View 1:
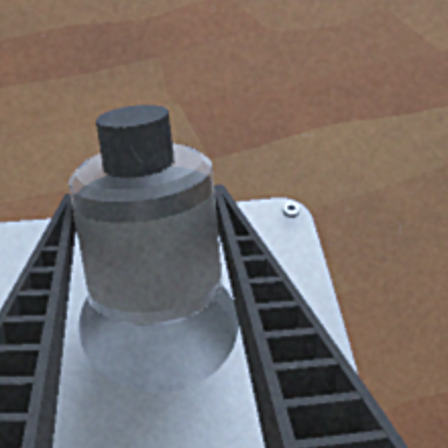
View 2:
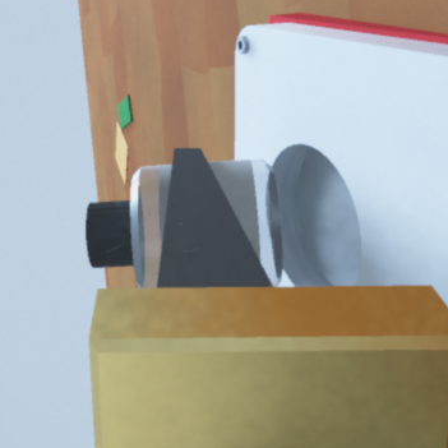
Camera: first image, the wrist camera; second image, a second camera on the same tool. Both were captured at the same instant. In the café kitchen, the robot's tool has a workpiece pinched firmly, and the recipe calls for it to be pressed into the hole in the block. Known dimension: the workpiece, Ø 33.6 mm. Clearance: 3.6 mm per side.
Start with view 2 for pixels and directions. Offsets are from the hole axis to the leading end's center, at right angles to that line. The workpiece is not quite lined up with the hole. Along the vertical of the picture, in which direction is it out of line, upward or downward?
Upward
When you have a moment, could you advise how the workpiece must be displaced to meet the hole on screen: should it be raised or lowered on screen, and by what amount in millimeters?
Lowered, 2 mm
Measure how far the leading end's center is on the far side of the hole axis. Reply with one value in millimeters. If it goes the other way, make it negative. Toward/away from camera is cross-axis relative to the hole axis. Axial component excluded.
3
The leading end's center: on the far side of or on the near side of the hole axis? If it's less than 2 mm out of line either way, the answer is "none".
far side
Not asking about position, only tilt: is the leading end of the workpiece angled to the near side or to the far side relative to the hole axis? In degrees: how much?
near side, 24°
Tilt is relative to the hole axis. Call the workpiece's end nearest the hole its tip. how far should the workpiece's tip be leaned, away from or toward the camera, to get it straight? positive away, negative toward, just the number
+24°
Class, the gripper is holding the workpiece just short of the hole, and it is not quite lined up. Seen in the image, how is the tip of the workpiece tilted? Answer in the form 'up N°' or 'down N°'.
down 8°
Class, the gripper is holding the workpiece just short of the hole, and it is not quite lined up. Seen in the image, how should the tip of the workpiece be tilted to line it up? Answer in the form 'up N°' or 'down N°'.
up 8°
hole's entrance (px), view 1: (158, 322)
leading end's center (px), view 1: (156, 294)
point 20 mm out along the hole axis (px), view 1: (156, 275)
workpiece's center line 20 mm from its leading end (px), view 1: (146, 222)
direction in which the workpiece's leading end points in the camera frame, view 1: [0.14, 0.95, 0.28]
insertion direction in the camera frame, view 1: [0.06, 0.74, 0.67]
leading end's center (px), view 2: (274, 224)
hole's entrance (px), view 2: (308, 224)
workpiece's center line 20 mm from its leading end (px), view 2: (195, 229)
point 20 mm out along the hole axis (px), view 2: (238, 238)
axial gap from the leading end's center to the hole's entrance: 8 mm
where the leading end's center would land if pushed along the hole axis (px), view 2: (300, 219)
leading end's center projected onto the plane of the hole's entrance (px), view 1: (157, 311)
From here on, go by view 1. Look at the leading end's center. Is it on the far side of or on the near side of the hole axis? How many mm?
far side, 3 mm
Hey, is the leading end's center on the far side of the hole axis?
yes
